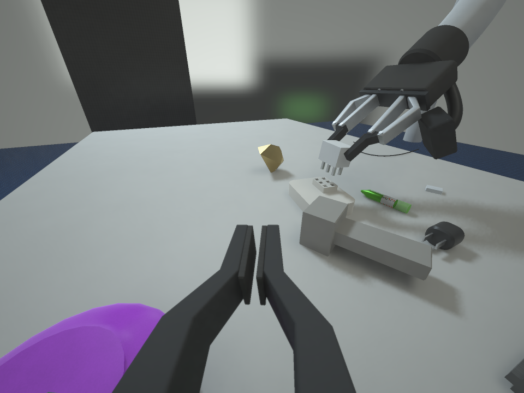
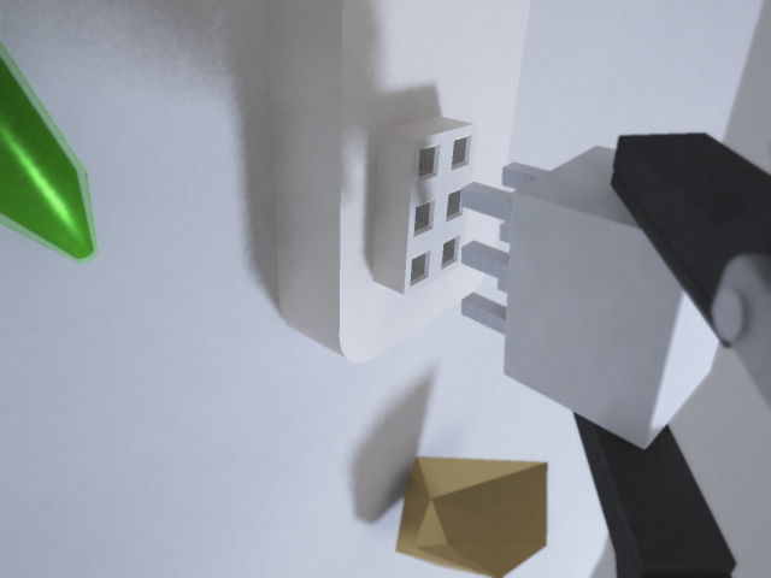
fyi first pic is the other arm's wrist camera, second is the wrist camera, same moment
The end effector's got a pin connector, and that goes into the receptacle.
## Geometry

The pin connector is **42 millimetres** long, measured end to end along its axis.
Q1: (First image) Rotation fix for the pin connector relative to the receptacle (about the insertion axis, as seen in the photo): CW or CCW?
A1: CW

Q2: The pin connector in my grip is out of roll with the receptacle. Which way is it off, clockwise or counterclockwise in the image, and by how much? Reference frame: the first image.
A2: Counterclockwise, by 8°.

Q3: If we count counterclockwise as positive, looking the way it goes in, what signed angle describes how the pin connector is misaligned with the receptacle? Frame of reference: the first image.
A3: 8°

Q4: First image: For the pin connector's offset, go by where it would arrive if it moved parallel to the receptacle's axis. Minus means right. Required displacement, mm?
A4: 5 mm

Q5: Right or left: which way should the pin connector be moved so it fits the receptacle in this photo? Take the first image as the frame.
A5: left

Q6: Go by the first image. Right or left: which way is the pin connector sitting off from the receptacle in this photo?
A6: right

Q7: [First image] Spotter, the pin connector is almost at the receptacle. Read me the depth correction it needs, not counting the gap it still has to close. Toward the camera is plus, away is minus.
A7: +4 mm

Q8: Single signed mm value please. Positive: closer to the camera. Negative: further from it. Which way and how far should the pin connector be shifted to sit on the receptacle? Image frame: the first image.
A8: 4

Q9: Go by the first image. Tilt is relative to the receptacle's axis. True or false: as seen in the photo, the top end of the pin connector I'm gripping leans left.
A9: False

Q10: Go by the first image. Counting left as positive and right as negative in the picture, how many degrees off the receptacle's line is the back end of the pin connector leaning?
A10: -6°

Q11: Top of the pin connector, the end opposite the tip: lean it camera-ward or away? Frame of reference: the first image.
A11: Camera-ward
